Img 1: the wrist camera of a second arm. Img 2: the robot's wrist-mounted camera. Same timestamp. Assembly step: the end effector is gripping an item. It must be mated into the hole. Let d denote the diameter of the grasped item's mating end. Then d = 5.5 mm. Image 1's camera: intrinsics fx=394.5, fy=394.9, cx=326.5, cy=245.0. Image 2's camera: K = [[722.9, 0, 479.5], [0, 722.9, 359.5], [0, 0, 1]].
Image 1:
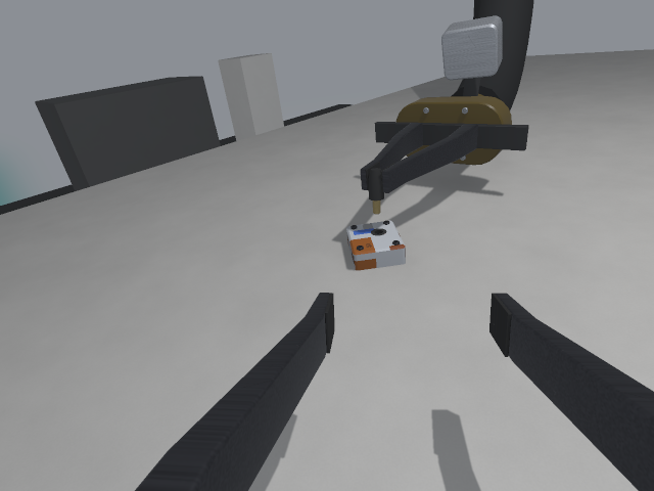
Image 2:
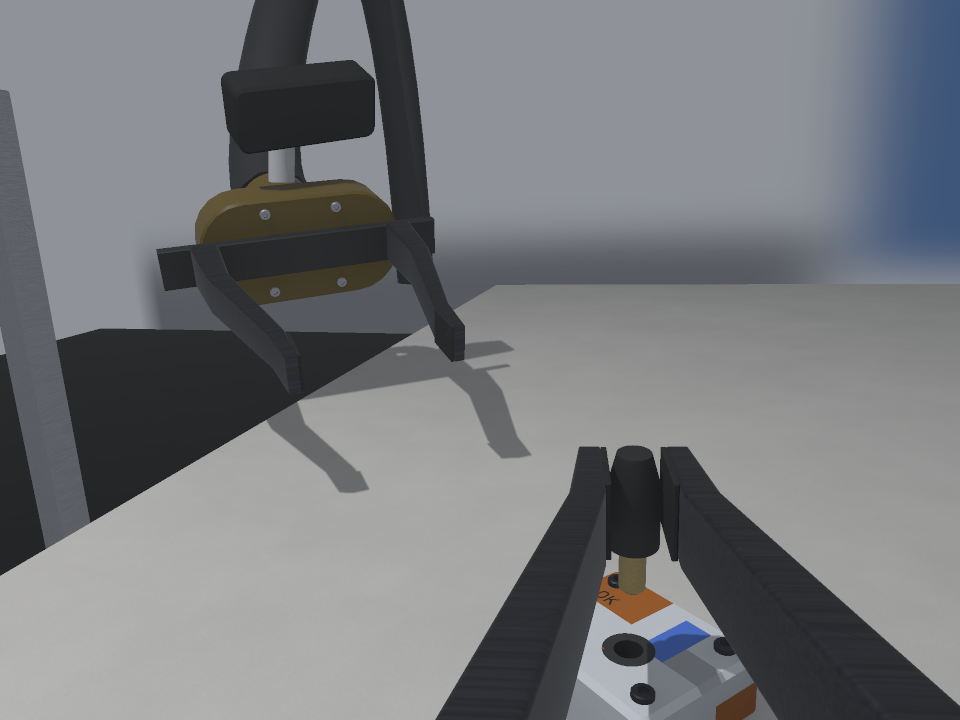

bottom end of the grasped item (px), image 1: (376, 213)
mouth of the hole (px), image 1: (378, 232)
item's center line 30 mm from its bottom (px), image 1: (376, 170)
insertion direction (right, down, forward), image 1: [0.12, 0.87, 0.48]
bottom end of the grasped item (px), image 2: (631, 589)
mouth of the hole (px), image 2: (628, 649)
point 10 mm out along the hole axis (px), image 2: (628, 607)
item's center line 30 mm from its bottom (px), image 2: (634, 458)
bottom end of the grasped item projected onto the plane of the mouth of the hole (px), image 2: (631, 650)
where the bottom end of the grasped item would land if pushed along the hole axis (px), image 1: (378, 231)
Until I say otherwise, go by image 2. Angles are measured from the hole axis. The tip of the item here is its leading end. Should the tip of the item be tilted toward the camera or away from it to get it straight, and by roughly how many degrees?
Toward the camera, 5.0°
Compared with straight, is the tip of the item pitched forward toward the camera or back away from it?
The tip is pitched back away from the camera.
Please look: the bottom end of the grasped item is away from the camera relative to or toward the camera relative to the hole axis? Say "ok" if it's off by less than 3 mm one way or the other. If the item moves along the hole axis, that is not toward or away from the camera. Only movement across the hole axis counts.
ok
